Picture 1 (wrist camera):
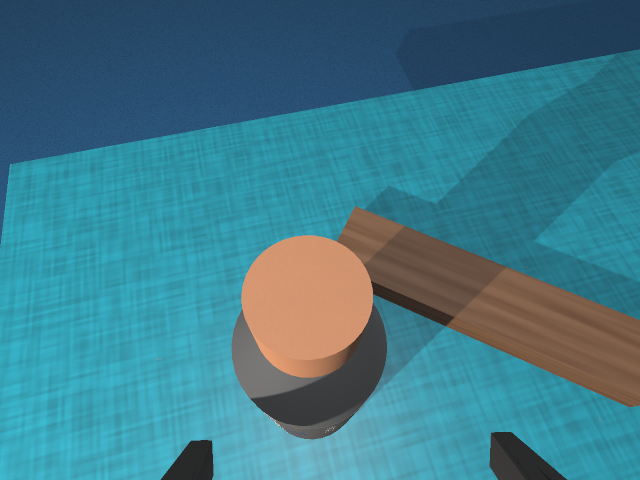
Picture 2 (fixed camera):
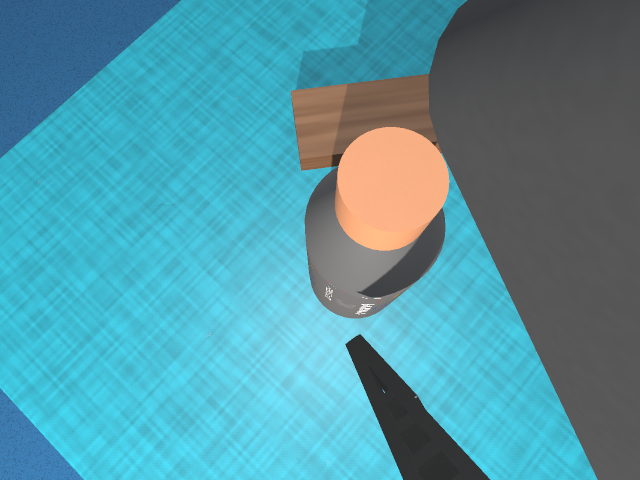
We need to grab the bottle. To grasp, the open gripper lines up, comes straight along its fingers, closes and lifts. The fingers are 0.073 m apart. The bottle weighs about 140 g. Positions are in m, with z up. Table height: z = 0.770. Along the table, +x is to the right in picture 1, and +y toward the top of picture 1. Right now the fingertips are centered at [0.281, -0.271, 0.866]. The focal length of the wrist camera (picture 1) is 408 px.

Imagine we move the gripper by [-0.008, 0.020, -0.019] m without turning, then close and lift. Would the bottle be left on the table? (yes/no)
no

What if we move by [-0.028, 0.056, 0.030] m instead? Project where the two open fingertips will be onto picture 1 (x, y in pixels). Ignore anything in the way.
[108, 213] and [386, 209]

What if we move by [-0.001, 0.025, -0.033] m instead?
[238, 378] and [438, 374]
